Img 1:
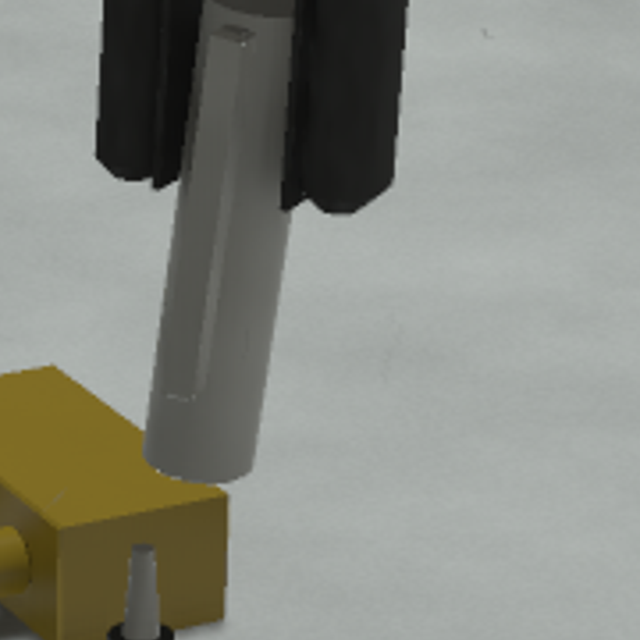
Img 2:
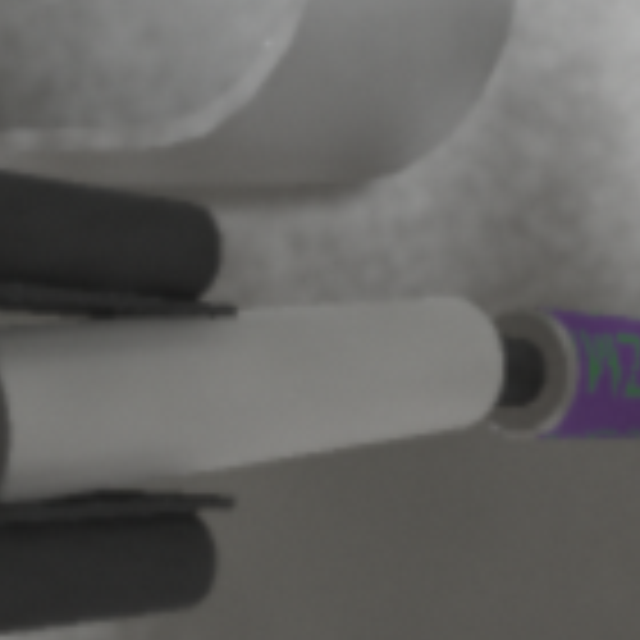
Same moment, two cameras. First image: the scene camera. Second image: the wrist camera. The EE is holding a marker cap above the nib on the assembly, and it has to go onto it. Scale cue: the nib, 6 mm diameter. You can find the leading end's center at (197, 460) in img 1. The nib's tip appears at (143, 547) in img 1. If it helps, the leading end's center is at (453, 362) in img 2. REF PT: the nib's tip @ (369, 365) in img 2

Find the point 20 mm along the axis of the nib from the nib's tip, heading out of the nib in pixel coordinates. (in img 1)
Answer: (149, 313)
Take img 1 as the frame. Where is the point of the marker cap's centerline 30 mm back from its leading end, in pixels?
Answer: (247, 116)
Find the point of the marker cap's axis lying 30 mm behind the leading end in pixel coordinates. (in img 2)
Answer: (112, 402)
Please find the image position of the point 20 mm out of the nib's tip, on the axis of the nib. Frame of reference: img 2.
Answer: (167, 354)
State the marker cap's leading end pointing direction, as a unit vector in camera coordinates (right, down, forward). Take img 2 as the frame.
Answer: [0.64, -0.10, 0.77]
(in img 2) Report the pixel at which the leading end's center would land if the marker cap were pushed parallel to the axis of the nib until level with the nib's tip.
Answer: (482, 363)
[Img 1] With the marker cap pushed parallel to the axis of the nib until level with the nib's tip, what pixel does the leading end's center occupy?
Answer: (196, 497)
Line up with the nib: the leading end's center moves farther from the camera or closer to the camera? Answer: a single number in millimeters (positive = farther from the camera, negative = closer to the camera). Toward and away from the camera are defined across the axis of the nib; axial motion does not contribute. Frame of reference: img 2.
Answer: 11
